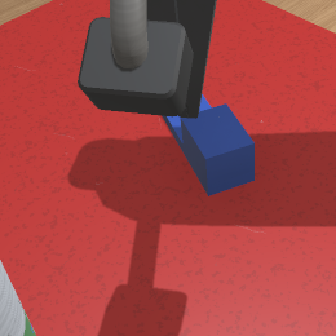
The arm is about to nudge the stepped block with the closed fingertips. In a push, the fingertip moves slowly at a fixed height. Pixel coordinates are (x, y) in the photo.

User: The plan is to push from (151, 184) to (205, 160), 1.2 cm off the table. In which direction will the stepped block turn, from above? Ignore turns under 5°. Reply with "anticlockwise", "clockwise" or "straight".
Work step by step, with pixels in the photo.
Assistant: In the photo, it goes mostly right.
The center of mass is at (209, 140).
The push's line passes below the center of mass.
Pushing right, below the center of mass, turns it counterclockwise.
Answer: anticlockwise
